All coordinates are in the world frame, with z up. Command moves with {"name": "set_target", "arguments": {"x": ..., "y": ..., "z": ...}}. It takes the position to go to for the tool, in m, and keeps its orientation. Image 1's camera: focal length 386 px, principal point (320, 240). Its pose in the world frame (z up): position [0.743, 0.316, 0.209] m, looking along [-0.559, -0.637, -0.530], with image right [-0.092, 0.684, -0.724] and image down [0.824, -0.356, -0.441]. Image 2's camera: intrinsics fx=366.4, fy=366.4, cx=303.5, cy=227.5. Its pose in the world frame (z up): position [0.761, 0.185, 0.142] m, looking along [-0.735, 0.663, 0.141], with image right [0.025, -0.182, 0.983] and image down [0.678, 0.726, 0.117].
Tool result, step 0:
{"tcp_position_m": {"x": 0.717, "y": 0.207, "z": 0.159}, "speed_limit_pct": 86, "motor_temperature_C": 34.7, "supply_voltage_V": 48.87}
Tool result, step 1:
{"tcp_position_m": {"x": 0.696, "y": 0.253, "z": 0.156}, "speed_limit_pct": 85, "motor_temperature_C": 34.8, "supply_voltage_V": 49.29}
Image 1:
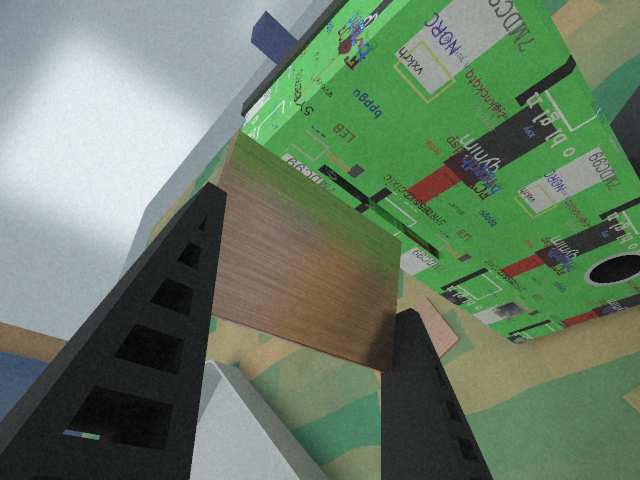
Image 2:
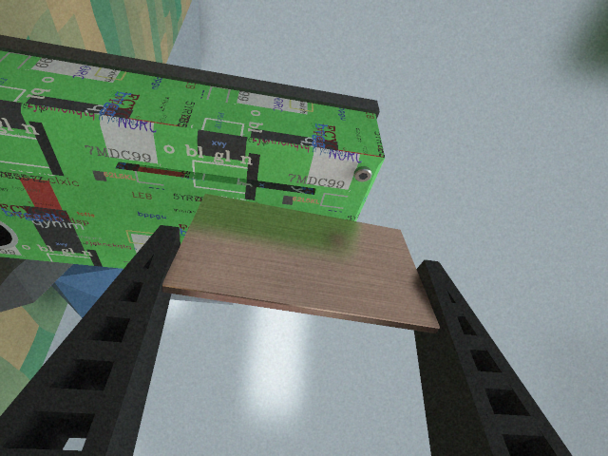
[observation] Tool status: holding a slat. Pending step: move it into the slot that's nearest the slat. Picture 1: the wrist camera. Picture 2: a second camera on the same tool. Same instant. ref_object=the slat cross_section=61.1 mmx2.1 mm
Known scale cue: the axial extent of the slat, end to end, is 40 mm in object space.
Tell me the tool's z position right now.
0.156
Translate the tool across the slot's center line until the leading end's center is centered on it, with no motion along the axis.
{"name": "set_target", "arguments": {"x": 0.696, "y": 0.252, "z": 0.128}}
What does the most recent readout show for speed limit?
85%
